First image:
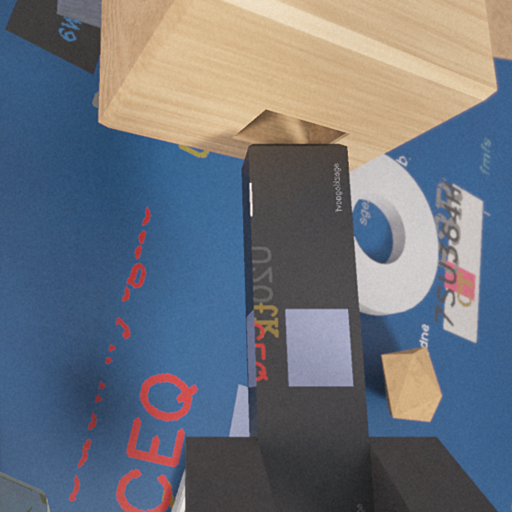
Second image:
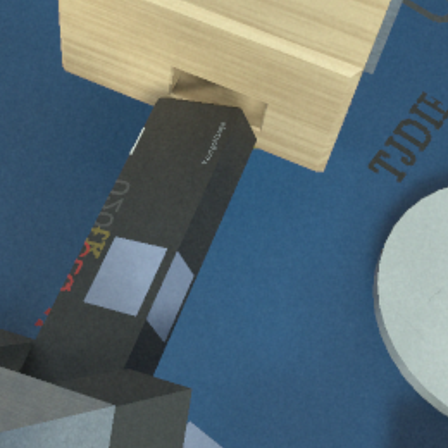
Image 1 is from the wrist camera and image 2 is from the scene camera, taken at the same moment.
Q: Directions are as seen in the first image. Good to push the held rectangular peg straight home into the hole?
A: No. Twist the held rectangular peg 25° clockwise, as seen from its tail end. Then push it straight in.
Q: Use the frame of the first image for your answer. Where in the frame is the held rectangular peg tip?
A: [291, 152]
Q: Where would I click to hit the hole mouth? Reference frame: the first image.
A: [290, 135]
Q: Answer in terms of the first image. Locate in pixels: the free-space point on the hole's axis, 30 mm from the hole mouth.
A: [297, 274]
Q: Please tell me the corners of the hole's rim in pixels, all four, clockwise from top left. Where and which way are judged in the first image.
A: [234, 137], [266, 110], [347, 134], [310, 156]
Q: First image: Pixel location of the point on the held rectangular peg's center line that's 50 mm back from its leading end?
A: [303, 397]
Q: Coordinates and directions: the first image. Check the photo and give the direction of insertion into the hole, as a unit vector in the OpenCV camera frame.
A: [0.00, -0.98, 0.19]
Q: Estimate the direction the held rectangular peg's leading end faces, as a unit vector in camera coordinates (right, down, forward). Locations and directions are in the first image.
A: [0.00, -0.98, 0.19]
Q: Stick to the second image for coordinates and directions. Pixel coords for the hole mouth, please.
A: [216, 99]
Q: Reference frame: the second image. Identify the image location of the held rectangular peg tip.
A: [209, 113]
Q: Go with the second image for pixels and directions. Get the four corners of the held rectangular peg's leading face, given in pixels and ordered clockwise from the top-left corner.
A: [167, 97], [240, 107], [252, 130], [180, 119]
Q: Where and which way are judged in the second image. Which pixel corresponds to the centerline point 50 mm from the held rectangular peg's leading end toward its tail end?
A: [107, 329]
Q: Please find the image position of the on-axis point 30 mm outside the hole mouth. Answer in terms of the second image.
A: [159, 219]
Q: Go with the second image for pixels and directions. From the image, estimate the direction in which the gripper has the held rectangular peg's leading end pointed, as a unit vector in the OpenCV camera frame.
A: [0.42, -0.76, 0.49]
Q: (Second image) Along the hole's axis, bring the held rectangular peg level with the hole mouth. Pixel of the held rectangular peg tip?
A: [216, 99]
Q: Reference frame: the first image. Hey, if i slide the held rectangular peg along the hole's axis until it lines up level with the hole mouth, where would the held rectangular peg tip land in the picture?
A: [290, 135]
